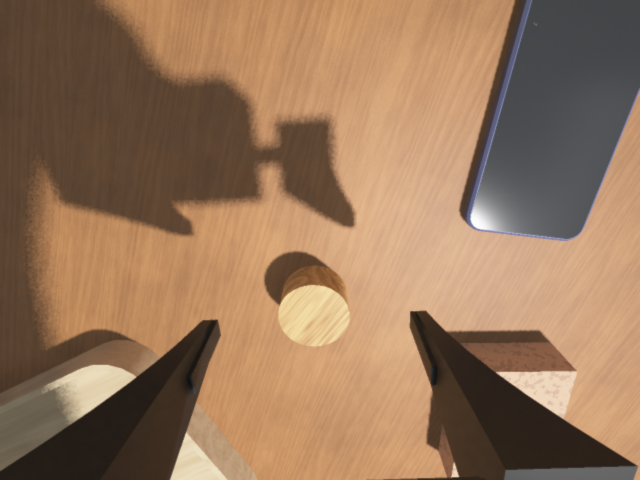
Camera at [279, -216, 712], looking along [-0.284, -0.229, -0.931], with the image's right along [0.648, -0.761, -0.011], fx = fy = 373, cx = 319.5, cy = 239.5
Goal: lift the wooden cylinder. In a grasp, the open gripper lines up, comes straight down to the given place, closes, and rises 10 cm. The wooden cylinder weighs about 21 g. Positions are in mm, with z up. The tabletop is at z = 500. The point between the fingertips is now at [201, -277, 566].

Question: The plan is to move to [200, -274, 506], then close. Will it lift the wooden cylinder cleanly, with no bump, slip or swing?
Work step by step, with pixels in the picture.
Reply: Open fingertips: [241, 267] and [384, 261]
Their height above the table: 6 mm
Way in: clear.
The fingers overlap it by 20 mm from their tips.
They meet a corner or a slope.
That's too steep for friction to hold.
Answer: No
